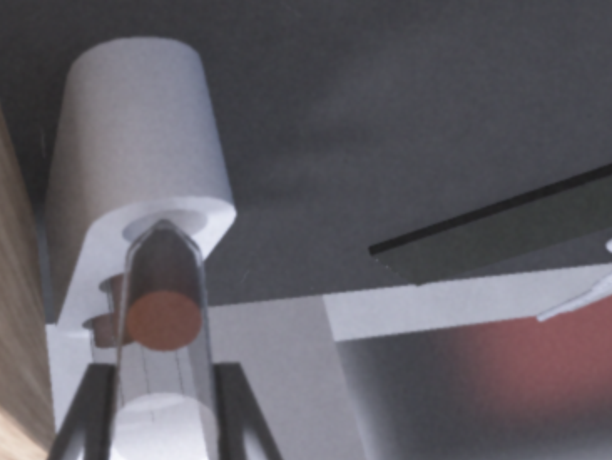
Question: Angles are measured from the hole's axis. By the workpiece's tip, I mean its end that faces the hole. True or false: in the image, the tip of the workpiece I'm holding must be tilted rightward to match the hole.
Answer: False

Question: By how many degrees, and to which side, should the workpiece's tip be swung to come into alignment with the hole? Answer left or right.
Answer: 5.1 degrees, left

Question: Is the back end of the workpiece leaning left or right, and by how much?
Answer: Left, 5.1°

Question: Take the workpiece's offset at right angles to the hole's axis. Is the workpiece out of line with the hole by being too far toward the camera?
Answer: Yes

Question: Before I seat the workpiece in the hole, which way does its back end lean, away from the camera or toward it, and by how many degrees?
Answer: Toward the camera, by 38.0 degrees.

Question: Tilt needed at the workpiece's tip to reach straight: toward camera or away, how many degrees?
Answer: Toward, 38.0°

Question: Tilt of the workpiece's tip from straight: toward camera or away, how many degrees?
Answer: Away, 38.0°
